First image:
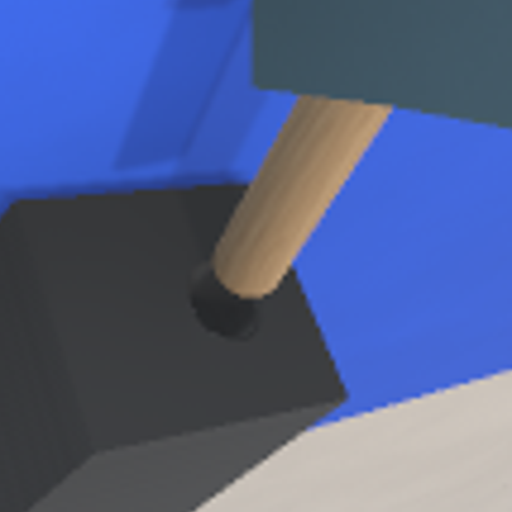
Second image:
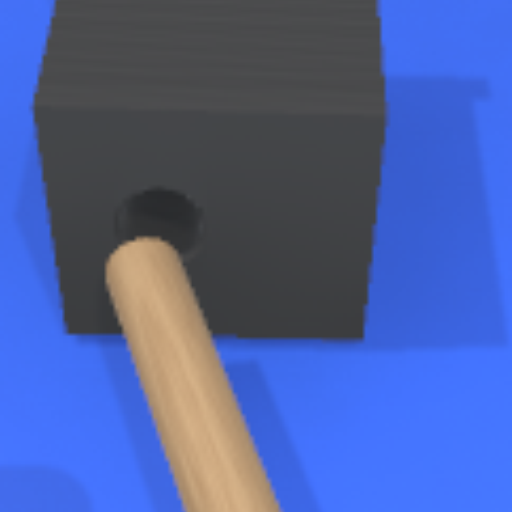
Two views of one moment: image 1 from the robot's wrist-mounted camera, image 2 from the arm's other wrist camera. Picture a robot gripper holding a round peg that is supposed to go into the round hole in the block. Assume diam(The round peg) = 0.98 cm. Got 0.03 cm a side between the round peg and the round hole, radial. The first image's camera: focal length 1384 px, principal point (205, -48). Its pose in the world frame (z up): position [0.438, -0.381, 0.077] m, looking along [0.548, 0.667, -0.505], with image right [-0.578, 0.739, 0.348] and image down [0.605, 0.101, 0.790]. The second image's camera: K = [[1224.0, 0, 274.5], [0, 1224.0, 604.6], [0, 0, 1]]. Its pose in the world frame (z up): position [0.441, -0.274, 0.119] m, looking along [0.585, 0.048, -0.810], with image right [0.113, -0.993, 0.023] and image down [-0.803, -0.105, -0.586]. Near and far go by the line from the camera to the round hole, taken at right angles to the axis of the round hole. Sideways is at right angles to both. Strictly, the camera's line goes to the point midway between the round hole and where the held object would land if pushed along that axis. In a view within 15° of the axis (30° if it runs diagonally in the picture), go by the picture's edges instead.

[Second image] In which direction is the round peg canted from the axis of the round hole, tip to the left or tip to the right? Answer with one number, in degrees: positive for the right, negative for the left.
-17.6
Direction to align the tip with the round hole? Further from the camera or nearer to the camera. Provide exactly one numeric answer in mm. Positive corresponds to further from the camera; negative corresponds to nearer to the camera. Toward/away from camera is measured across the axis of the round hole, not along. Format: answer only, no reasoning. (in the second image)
-3
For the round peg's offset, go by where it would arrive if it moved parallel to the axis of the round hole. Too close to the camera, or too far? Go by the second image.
Too far.
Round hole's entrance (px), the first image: (225, 300)
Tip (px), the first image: (247, 263)
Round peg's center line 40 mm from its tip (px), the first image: (335, 117)
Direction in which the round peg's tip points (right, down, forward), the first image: [-0.23, 0.60, 0.77]
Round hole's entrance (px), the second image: (161, 228)
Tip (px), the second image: (142, 270)
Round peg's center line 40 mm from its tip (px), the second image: (228, 500)
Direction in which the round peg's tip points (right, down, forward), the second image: [-0.29, -0.78, 0.55]
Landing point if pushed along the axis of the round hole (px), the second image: (145, 246)
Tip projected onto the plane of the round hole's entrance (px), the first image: (230, 279)
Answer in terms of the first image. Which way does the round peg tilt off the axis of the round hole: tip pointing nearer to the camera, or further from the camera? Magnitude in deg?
Further, 15.9°
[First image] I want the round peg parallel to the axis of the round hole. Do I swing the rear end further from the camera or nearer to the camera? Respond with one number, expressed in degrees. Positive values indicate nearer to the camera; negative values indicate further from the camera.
-15.9
